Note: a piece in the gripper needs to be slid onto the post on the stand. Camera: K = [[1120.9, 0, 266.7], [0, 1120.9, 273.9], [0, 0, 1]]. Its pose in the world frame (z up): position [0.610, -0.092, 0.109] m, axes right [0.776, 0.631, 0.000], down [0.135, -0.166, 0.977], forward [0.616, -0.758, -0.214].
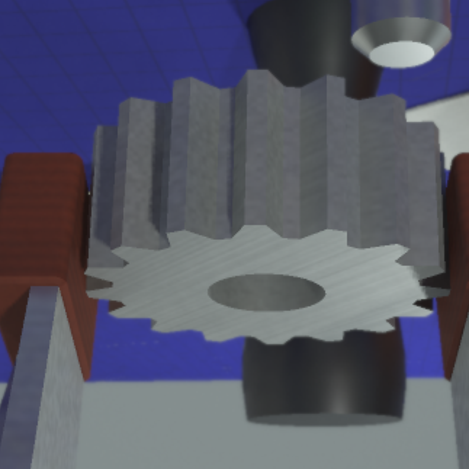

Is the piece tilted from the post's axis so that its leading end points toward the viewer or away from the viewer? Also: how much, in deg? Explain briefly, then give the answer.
If it were straight, the piece would be seen about 72° from end-on
It's seen about 64° from end-on
Its back end leans 72 - 64 = 8° toward the viewer, so its leading end points away from the viewer
Answer: away, 8°

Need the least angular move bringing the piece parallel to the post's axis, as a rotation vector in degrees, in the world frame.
[5, 5, 0]

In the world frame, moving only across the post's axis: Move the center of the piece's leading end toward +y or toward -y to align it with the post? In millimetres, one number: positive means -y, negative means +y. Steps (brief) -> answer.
Move to the right ≈ 15.4 mm, along [0.73, 0.68, 0.00]
Move away from the viewer ≈ 0.1 mm, along [0.68, -0.73, 0.00]
y: 15.4 × 0.68 + 0.1 × -0.73 = 10.4 mm
Answer: -10.4

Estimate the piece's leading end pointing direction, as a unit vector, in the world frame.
[0.09, -0.09, -0.99]

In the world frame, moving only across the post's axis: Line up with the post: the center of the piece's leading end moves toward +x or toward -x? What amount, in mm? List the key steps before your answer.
Move to the right ≈ 15.4 mm, along [0.73, 0.68, 0.00]
Move away from the viewer ≈ 0.1 mm, along [0.68, -0.73, 0.00]
x: 15.4 × 0.73 + 0.1 × 0.68 = 11.3 mm
Answer: +x, 11.3 mm
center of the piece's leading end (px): [268, 158]
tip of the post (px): [401, 54]
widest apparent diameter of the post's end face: 65 px
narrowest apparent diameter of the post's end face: 26 px
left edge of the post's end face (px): [369, 55]
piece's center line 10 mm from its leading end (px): [267, 240]
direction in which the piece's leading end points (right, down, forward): [0.01, -0.94, 0.34]
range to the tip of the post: 13.2 cm
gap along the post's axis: 12.2 mm
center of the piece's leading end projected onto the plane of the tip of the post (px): [268, 57]
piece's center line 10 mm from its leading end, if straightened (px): [268, 243]
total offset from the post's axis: 15.4 mm
